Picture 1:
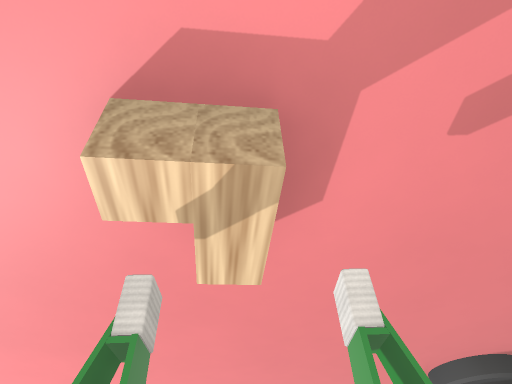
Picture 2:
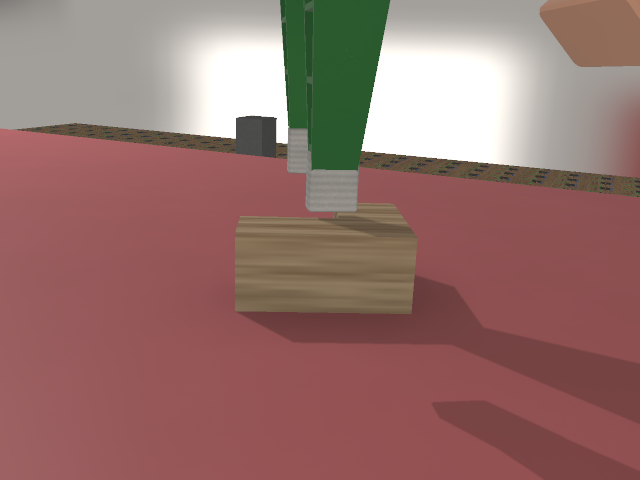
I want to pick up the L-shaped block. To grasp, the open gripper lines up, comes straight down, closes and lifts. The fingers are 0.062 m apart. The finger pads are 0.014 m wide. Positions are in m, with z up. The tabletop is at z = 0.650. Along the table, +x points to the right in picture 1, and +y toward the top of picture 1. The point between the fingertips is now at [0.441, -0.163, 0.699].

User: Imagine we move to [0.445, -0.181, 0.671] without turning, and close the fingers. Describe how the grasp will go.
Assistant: It's held firmly, and lifts cleanly.

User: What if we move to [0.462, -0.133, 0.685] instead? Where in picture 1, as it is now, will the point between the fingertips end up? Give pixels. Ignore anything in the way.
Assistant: [312, 193]

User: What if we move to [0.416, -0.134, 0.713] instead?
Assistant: [151, 277]
